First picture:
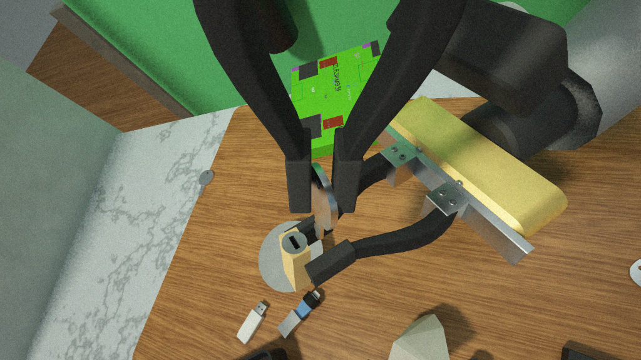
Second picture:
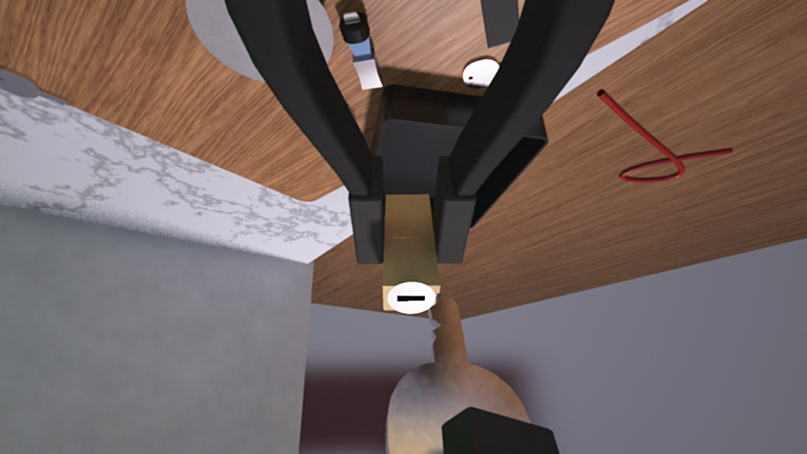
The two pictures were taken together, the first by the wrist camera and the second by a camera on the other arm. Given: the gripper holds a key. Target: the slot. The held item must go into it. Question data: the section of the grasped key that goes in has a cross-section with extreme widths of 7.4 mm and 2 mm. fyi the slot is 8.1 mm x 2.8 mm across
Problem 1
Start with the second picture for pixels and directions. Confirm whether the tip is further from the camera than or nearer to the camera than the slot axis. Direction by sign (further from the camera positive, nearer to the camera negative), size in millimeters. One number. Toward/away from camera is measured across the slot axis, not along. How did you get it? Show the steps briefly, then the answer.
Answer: The second picture: tip at [440, 296], slot at [411, 298]
The first picture: tip at [318, 236], slot at [294, 242]
Let g be the gap along the axis, d the offset away from the second picture's camera, and s the offset to the right in the second picture
s ≈ 7.9 mm
In the second picture it looks -0.3 mm out along the axis: 0.77 g + 0.64 d - 0.03 s = -0.3
In the first picture it looks 12.0 mm across the axis (right is positive): -0.87 d + 0.49 s = 12.0
Solving: g = 7.7 mm, d = -9.3 mm
Final answer: -9.3

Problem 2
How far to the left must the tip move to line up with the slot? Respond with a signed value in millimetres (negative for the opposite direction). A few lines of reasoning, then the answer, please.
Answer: Tip at [440, 296], slot at [411, 298]
Gap along the axis ≈ 7.7 mm
Pushed straight in, it lands at [437, 273]
Its miss has a component of 28.7 px to the right
Scale that way ≈ 3.65 px/mm
Offset = 28.7 / 3.65 = 7.9 mm
Final answer: 7.9

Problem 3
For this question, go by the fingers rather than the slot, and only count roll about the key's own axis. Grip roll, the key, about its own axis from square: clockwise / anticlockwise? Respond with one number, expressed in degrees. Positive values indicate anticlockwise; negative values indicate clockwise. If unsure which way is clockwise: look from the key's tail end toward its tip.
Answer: 21

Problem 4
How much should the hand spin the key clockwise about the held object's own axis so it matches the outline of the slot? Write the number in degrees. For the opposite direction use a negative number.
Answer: -8
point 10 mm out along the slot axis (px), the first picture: [293, 232]
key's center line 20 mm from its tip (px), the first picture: [319, 213]
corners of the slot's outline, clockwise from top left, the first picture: [288, 237], [293, 235], [300, 247], [295, 249]
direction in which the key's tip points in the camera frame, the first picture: [-0.04, 0.65, 0.76]
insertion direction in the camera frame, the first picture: [-0.03, 0.66, 0.75]
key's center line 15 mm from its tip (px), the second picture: [448, 349]
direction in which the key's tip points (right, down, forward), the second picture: [-0.03, -0.63, 0.77]
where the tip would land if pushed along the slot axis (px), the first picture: [318, 243]
